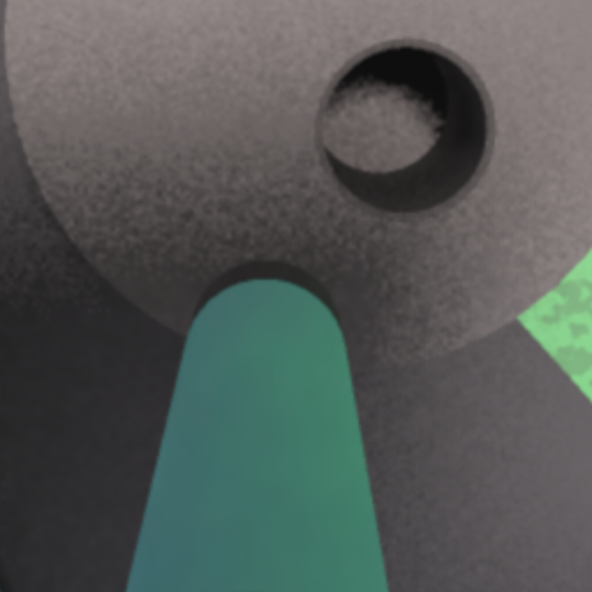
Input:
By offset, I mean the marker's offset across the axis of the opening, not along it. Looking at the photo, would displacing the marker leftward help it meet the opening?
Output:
No
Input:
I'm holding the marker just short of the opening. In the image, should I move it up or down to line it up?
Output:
up
